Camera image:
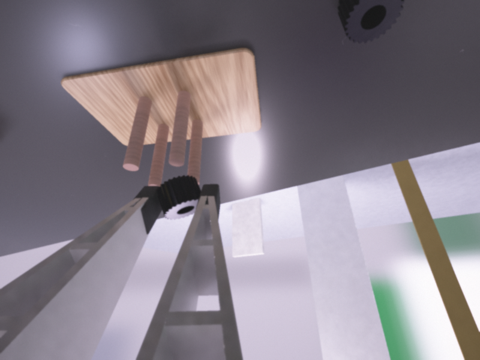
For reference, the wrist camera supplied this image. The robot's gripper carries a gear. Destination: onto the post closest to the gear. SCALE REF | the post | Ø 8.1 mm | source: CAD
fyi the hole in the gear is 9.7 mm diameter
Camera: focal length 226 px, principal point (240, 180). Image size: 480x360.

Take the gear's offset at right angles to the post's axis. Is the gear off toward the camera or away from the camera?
away from the camera

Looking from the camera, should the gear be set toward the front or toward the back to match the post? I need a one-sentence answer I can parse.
It should be set toward the front.

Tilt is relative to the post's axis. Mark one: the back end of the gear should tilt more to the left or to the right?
left

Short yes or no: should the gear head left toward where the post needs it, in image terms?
Yes

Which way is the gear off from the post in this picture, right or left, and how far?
Right, 2 mm
